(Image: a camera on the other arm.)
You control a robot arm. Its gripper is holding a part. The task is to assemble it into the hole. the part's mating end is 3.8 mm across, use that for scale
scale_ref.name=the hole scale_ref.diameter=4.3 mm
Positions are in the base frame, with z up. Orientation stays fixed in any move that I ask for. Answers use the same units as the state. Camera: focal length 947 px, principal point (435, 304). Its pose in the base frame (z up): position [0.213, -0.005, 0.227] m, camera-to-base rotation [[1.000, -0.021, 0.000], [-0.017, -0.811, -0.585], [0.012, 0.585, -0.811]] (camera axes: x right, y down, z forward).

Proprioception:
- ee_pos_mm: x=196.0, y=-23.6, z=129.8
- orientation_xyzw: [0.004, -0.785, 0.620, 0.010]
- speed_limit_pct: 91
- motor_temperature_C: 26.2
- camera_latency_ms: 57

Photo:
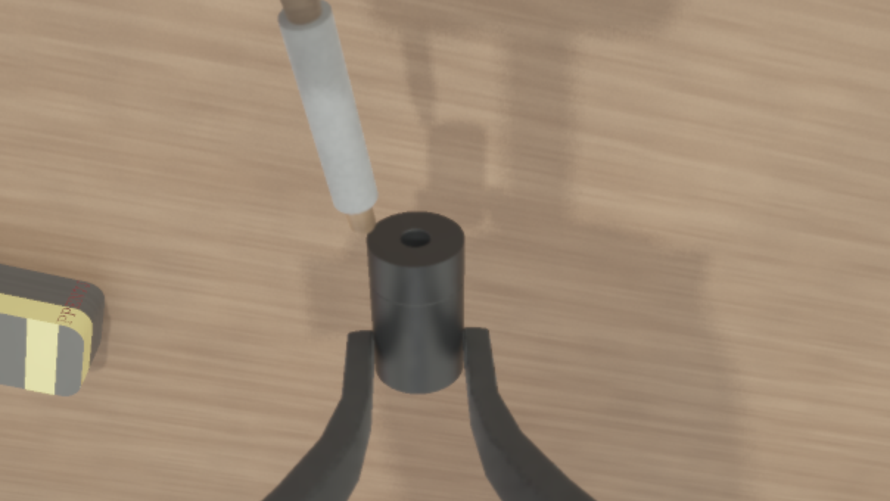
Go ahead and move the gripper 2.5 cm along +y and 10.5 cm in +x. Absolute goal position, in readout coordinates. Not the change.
x=301.0, y=1.4, z=129.8
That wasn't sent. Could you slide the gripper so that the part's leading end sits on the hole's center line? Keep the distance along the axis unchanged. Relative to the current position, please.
x=7.1, y=0.0, z=-1.4
